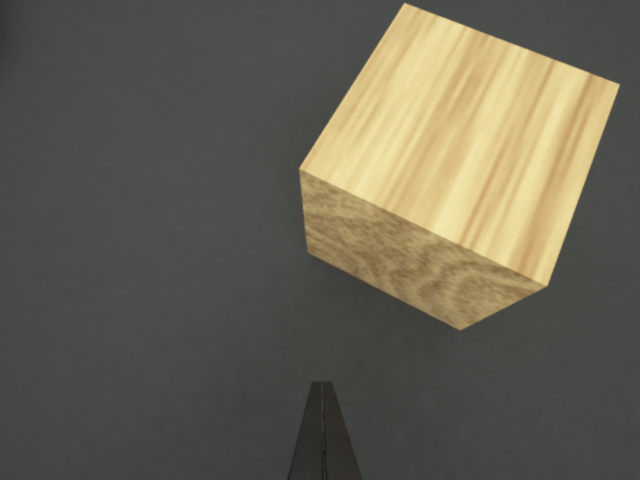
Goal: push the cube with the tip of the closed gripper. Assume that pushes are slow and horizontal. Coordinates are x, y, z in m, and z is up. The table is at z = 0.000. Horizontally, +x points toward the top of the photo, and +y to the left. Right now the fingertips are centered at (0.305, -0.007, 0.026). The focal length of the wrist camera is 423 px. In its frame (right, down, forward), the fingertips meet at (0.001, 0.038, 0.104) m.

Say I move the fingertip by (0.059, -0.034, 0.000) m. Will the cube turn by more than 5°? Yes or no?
No
